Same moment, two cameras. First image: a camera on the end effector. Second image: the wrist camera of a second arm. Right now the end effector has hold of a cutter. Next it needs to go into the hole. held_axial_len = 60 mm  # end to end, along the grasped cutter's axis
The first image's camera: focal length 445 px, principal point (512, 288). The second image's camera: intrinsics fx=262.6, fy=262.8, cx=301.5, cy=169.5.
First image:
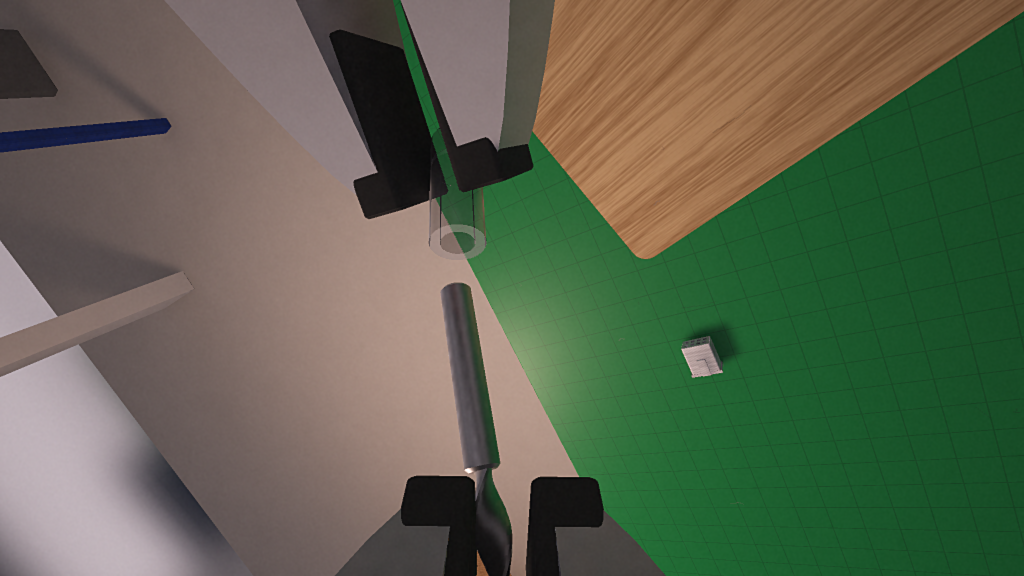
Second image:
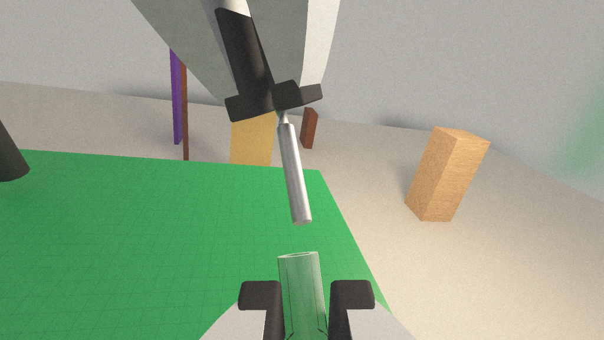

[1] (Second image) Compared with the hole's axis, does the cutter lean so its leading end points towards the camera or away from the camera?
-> towards
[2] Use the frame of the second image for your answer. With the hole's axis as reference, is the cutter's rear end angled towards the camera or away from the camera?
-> away
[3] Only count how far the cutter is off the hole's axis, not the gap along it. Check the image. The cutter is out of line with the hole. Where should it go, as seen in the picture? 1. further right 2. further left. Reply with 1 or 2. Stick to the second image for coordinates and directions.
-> 2
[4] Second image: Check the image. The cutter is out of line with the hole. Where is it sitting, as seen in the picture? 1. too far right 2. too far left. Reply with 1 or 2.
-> 1
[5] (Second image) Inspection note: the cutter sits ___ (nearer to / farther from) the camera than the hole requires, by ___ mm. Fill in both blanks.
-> Farther from, 2.4 mm
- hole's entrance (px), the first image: (457, 243)
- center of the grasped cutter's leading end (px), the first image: (455, 288)
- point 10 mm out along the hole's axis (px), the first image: (458, 297)
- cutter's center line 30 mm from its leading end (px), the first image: (487, 496)
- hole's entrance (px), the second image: (297, 254)
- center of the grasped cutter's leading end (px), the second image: (302, 224)
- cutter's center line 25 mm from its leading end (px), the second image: (286, 132)
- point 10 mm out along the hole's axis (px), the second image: (292, 209)
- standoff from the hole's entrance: 6.5 mm
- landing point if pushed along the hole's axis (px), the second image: (306, 252)
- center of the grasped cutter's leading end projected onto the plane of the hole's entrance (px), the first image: (454, 254)
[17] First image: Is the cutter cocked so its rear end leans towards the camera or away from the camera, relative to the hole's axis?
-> away
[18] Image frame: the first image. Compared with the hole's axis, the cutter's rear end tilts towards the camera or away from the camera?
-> away
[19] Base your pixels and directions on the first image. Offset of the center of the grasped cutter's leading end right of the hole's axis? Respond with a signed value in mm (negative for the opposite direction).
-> -0.5
